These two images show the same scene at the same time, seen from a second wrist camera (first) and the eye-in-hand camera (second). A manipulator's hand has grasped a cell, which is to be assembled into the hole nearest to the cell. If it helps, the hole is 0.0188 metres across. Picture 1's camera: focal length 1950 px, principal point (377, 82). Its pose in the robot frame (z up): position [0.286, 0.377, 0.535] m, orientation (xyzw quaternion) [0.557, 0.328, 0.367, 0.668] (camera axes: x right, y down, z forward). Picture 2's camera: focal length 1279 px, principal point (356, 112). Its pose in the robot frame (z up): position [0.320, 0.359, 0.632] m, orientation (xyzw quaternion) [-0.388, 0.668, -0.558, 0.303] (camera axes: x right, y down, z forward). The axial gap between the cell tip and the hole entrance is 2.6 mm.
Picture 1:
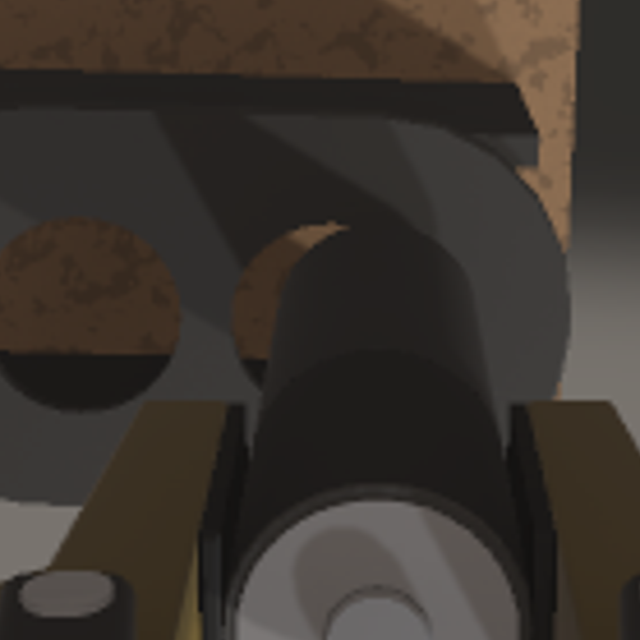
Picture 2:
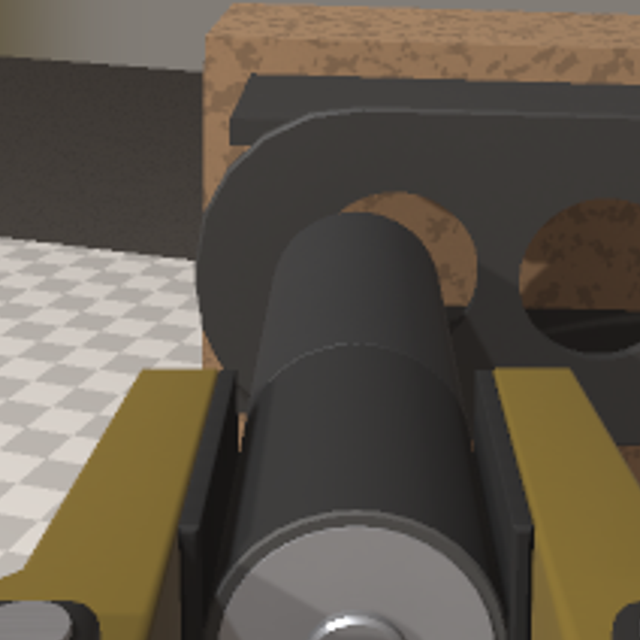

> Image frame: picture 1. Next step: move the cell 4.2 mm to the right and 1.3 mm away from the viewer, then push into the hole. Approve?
Not yet. That move goes the wrong way. Shift the cell 4.2 mm to the left and 1.3 mm away from the viewer. Then push it straight in.

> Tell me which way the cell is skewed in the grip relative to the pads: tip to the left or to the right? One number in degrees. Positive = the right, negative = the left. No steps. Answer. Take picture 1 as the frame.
0

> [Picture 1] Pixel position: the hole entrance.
(331, 323)

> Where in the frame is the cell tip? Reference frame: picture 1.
(377, 319)

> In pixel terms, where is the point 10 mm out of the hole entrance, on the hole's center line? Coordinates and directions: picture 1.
(328, 355)

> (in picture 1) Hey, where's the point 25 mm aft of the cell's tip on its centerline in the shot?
(377, 409)

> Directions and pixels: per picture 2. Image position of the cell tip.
(356, 291)

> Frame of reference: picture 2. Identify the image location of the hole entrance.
(394, 274)

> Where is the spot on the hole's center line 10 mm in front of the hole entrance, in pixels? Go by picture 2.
(397, 305)

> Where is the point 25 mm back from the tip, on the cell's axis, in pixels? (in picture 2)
(356, 384)

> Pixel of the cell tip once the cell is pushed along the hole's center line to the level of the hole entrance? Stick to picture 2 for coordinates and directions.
(356, 284)

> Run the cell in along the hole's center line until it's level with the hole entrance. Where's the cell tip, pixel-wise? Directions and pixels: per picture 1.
(377, 311)
